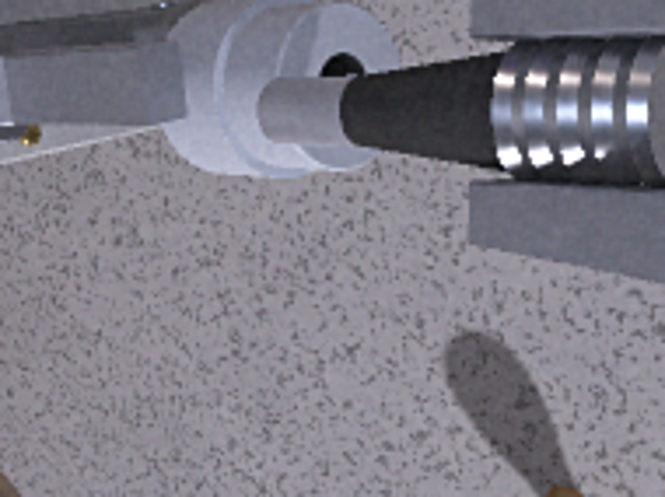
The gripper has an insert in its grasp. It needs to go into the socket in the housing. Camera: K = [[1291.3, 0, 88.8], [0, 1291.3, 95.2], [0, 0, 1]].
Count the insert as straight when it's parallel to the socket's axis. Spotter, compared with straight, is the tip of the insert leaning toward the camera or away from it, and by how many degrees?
Toward the camera, 12°
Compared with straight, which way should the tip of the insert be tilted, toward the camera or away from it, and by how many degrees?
Away from the camera, 12°
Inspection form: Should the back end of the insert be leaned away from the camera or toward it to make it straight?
The back end should be leaned 12° toward the camera.
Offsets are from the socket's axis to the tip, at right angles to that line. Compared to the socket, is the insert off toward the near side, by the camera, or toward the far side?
Toward the near side, 11 mm.
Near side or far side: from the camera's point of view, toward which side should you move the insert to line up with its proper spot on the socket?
Far side
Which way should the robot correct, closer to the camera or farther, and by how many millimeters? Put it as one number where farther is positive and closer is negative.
+11 mm
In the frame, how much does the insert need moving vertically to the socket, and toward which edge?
3 mm, toward the top edge
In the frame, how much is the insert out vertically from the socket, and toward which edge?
3 mm, toward the bottom edge
